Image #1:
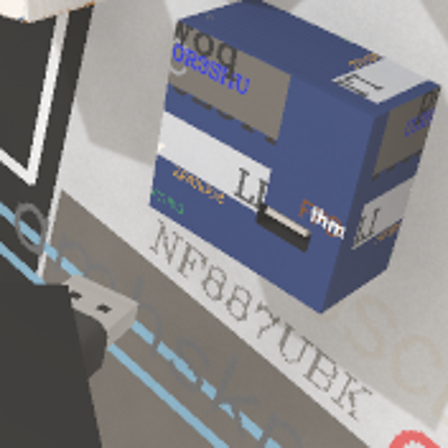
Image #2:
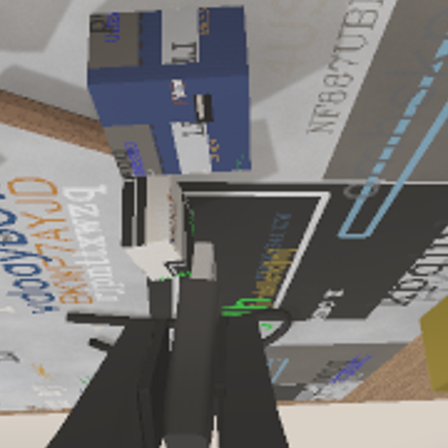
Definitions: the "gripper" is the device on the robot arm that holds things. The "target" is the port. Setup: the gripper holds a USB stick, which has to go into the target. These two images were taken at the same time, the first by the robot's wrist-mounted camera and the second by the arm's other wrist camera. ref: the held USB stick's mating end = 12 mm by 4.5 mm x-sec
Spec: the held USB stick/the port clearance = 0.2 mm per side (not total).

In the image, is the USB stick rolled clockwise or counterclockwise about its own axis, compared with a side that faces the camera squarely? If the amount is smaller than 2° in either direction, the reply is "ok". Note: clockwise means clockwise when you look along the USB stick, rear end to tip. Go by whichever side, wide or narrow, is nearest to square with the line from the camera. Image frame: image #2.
counterclockwise

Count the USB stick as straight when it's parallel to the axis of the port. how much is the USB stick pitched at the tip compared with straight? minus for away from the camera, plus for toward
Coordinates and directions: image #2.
-15°

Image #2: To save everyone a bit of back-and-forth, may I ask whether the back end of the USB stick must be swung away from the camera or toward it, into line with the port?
Away

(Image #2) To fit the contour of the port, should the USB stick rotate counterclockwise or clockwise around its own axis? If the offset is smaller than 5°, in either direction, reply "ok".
ok

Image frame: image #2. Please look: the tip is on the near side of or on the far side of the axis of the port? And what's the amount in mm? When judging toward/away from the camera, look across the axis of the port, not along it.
far side, 4 mm

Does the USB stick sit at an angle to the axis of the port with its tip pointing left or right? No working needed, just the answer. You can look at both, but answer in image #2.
right

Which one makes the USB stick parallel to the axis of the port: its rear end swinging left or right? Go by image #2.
right

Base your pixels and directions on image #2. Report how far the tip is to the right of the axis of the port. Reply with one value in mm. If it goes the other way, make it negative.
-1
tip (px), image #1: (104, 298)
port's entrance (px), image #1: (282, 227)
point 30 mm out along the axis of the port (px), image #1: (176, 285)
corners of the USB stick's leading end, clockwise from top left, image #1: (75, 272), (139, 301), (134, 324), (71, 295)
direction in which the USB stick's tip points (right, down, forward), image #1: [0.54, -0.41, 0.73]
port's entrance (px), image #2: (203, 109)
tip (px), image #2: (205, 257)
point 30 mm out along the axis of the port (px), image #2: (206, 204)
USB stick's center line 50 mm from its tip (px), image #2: (186, 445)
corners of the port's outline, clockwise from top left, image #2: (192, 94), (210, 93), (213, 122), (196, 123)
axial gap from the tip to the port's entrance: 43 mm
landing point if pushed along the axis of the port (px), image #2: (200, 117)
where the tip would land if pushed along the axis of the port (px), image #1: (268, 212)
